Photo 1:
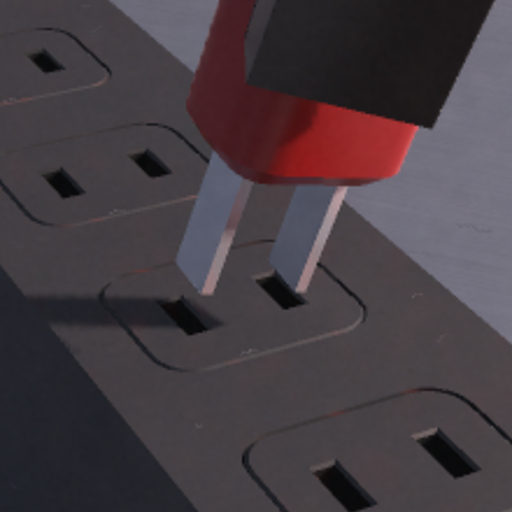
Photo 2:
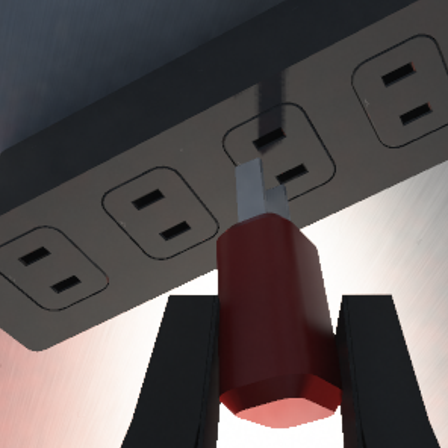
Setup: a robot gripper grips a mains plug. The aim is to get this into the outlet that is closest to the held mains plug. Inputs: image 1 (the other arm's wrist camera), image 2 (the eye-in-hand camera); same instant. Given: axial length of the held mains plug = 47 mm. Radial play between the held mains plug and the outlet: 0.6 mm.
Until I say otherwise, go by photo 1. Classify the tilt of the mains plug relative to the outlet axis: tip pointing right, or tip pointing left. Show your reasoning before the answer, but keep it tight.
Tip at (239, 279)
20 mm back along its center line: (299, 121)
If it were straight, that would be at (247, 115)
The difference has a component of 52.7 px right
At about 9.52 px/mm, that's 52.7 / 9.52 = 5.5 mm
Its back end leans asin(5.5 / 20) = 16° that way, so its tip points left
Answer: Left
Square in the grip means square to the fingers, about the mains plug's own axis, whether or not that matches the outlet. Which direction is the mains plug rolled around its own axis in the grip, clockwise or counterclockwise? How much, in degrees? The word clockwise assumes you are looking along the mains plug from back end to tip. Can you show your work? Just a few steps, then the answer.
Across its tip, its midline runs from (186, 280) to (290, 278)
Square in the fingers, that would run from (179, 264) to (299, 294)
So it's rolled about 26° counterclockwise
Answer: Counterclockwise, 26°
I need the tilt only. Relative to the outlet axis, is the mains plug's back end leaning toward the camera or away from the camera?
Away
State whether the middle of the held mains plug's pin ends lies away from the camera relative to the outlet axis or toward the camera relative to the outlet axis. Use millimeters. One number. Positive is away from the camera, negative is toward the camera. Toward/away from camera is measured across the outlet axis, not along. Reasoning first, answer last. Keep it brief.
Photo 1: tip at (239, 279), outlet at (232, 302)
Photo 2: tip at (261, 176), outlet at (280, 157)
Let g be the gap along the axis, d the offset away from photo 1's camera, and s the offset to the right in photo 1
s ≈ 0.8 mm
In photo 1 it looks 2.5 mm out along the axis: 0.85 g + 0.53 d = 2.5
In photo 2 it looks -5.5 mm across the axis (right is positive): 0.98 d - 0.2 s = -5.5
Solving: g = 6.3 mm, d = -5.4 mm
Answer: -5.4
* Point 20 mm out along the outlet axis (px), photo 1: (238, 147)
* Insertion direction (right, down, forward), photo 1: [-0.02, 0.76, 0.65]
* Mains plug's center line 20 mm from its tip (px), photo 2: (269, 255)
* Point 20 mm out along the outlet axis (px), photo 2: (291, 211)
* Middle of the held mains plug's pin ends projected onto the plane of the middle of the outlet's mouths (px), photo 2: (259, 160)
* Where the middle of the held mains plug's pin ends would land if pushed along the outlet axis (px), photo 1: (237, 328)
